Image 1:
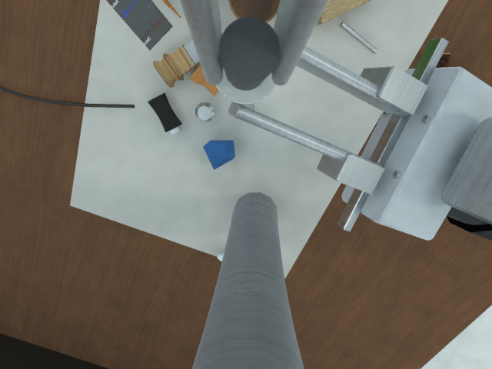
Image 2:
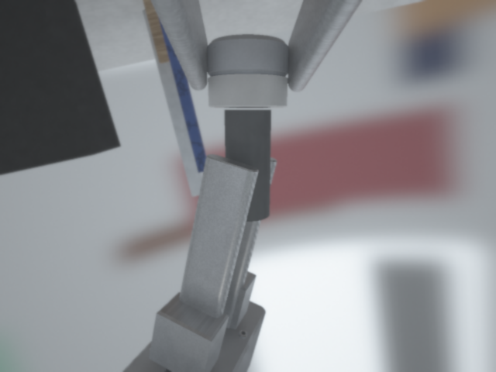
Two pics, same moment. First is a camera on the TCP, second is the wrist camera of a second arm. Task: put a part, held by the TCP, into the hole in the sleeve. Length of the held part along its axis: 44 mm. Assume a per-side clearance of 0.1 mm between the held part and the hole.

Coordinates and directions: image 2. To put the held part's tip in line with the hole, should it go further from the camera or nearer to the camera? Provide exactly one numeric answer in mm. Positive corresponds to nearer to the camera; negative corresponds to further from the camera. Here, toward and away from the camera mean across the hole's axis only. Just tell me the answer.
0.0

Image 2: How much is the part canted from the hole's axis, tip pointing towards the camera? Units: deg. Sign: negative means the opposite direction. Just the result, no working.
0
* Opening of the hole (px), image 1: (246, 68)
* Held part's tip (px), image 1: (246, 68)
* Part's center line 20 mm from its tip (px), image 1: (247, 61)
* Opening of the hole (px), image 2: (247, 107)
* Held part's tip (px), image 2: (247, 109)
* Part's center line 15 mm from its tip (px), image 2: (247, 146)
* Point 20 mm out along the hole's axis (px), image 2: (247, 156)
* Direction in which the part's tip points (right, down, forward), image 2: [0.00, -0.97, -0.23]
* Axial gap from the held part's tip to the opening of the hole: 1.0 mm
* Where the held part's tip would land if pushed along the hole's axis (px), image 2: (247, 107)
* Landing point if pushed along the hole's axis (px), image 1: (246, 68)
